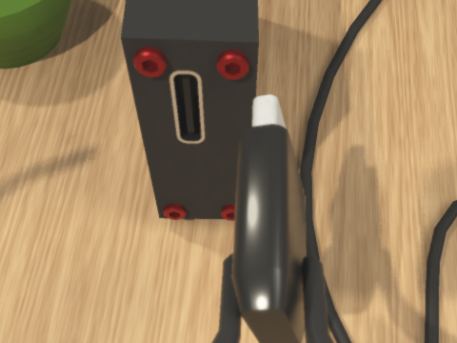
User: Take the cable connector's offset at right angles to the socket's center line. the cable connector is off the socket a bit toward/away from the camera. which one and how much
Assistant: toward, 9.8 mm
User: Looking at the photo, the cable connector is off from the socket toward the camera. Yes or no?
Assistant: Yes
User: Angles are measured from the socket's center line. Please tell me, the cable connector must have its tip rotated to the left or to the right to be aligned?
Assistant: To the left.
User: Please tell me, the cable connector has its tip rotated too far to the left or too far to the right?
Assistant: Too far to the right.
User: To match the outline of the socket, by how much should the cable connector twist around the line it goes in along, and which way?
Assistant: Clockwise, 15°.
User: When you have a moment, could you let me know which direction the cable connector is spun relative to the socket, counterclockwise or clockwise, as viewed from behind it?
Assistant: Counterclockwise
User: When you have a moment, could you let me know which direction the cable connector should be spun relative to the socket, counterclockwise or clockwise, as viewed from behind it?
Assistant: Clockwise
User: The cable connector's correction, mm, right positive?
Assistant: -20.0 mm
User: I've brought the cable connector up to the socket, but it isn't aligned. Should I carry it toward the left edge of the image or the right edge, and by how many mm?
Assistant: The left edge, 20.0 mm
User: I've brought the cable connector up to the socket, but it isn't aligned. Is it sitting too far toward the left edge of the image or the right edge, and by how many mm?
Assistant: The right edge, 20.0 mm
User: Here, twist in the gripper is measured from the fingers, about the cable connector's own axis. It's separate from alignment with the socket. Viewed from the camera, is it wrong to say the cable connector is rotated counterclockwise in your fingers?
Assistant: No
